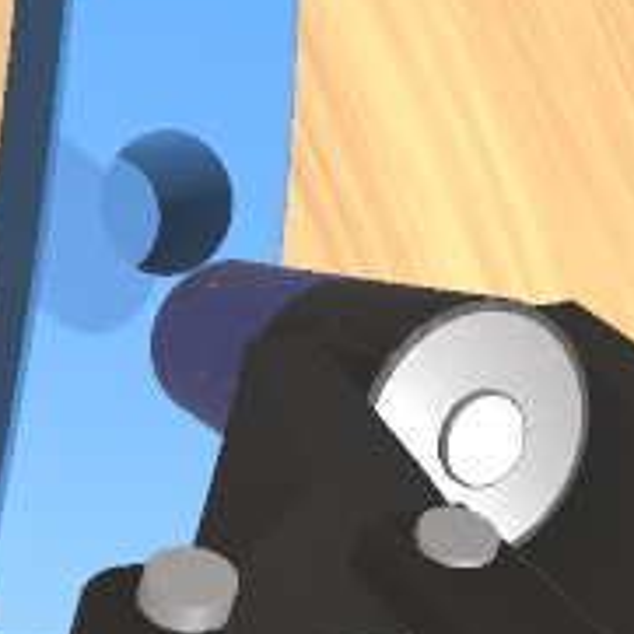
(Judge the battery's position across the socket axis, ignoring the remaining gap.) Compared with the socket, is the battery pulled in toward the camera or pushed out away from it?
Pulled in
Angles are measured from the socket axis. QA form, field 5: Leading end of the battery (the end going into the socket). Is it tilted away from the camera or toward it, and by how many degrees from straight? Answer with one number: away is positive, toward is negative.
9.8°
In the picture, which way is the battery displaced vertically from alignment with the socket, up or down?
Down
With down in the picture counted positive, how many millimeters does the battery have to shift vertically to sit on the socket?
-17 mm
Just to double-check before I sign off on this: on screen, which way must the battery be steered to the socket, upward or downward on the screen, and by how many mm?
Upward, 17 mm
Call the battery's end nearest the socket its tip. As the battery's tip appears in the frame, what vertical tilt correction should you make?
Tip tilted down
